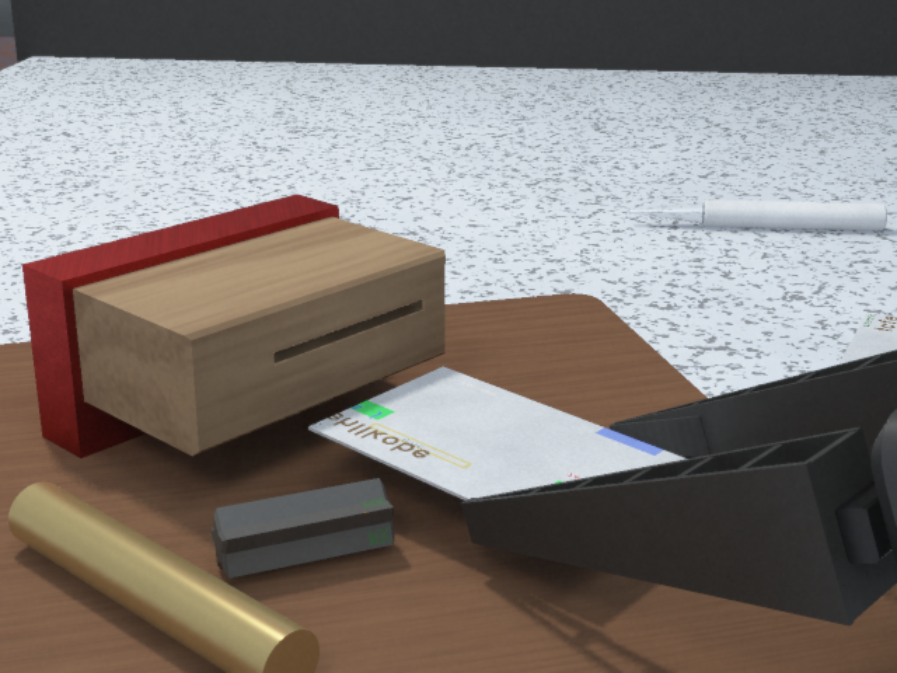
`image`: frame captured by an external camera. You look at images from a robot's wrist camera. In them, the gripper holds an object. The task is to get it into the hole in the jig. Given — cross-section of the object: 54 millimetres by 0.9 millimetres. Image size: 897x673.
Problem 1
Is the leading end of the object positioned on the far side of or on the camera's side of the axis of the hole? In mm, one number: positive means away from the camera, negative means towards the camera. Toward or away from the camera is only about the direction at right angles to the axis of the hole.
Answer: 9.7

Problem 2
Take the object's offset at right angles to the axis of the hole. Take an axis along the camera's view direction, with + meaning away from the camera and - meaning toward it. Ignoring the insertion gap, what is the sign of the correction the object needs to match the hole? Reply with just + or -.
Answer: -

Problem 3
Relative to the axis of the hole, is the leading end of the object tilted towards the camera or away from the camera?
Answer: Towards

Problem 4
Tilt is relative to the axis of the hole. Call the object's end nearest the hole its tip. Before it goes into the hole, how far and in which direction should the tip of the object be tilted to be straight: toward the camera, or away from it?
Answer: 3° away from the camera

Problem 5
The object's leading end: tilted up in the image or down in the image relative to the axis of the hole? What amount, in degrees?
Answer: 0 deg

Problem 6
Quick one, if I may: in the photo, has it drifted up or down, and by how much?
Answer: Down, 14.4 mm

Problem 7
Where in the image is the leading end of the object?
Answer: x=378, y=396

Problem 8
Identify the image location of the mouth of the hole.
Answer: x=353, y=330

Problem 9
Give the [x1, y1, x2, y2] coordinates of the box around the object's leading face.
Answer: [311, 367, 439, 427]

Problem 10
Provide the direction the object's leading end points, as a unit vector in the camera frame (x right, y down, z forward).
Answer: [-0.76, -0.27, 0.59]

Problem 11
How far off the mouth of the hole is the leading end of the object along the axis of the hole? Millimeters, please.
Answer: 9.1 mm

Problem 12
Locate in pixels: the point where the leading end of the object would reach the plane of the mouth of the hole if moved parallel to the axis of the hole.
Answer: x=356, y=387

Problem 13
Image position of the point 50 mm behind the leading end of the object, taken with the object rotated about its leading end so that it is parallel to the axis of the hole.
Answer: x=516, y=452

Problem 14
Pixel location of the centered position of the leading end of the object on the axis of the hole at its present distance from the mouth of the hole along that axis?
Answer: x=376, y=338
